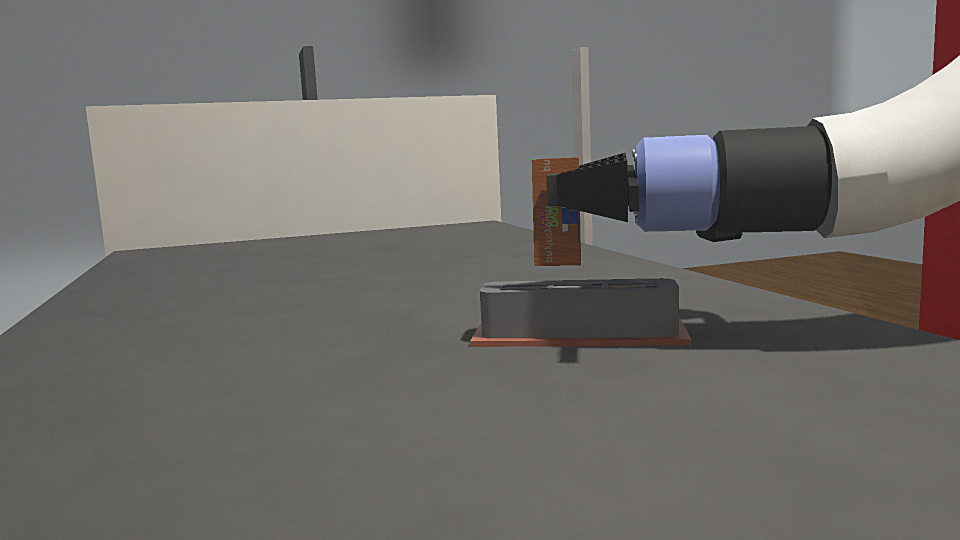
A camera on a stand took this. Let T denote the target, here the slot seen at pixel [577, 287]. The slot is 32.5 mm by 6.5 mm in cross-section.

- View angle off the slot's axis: 79°
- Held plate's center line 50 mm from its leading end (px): (556, 189)
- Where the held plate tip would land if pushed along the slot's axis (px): (558, 291)
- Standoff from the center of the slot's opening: 17.5 mm
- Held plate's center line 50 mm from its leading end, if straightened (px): (555, 190)
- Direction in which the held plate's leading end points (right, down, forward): [0.03, 1.00, 0.08]
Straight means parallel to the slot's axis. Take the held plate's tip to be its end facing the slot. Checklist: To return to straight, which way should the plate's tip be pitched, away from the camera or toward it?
The tip should be pitched 5° away from the camera.
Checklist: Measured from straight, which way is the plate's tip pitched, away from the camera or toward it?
The tip is pitched 5° toward the camera.
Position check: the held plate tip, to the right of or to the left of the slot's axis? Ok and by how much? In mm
Left, 12.8 mm
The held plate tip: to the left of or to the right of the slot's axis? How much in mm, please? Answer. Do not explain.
Left, 12.8 mm
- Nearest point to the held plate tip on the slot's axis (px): (576, 262)
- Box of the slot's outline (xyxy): [553, 286, 601, 289]
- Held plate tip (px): (557, 265)
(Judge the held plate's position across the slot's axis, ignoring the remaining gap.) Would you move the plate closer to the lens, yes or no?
No
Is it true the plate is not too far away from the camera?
Yes
